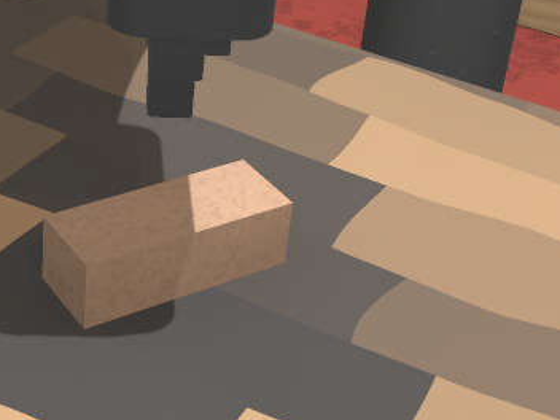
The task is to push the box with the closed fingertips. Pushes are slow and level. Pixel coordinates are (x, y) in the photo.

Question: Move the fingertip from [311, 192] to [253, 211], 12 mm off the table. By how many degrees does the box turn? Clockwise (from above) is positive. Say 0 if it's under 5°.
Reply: 0
